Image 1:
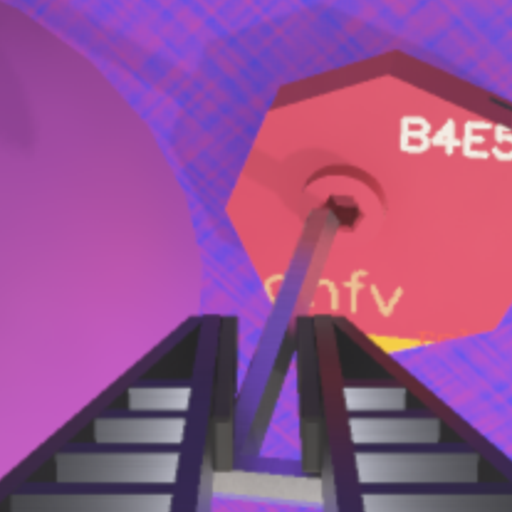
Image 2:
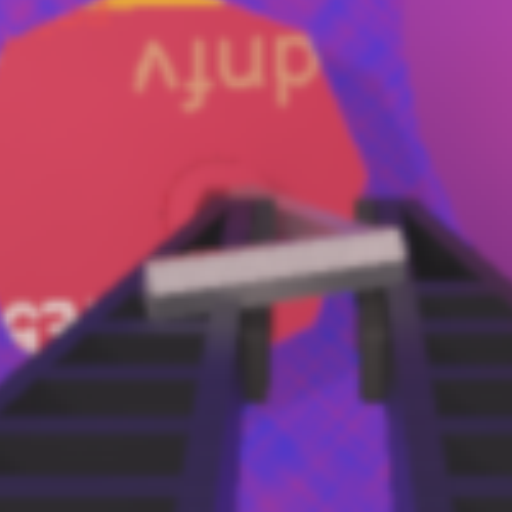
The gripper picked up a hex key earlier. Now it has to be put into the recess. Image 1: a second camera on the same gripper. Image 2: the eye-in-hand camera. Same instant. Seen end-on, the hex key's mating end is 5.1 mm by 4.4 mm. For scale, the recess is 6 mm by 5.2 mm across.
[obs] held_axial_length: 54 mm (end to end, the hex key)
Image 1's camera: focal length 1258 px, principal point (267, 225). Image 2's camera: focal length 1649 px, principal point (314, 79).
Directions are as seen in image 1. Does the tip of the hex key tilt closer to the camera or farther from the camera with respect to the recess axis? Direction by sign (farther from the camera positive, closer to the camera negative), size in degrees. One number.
-1.8
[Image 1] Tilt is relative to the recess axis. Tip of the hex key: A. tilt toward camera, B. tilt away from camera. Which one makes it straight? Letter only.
B
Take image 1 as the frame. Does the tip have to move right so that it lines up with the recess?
Yes
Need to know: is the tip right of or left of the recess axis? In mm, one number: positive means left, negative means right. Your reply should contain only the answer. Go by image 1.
2.0
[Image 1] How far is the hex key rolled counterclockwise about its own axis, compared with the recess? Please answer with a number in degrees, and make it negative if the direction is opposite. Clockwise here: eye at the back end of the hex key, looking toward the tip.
4.2
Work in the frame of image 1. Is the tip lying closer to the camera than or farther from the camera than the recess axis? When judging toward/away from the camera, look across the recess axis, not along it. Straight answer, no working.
Farther
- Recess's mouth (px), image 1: (340, 213)
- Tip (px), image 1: (322, 220)
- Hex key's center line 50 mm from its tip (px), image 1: (232, 466)
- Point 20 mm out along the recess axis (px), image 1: (313, 293)
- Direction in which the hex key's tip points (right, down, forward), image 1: [0.24, -0.55, 0.80]
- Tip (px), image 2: (243, 205)
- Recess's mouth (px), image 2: (221, 215)
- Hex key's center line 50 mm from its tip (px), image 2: (361, 257)
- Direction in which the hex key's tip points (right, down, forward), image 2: [-0.24, -0.01, 0.97]
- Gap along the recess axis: 0.7 mm
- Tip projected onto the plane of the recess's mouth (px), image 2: (242, 204)
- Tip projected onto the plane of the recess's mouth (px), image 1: (323, 217)
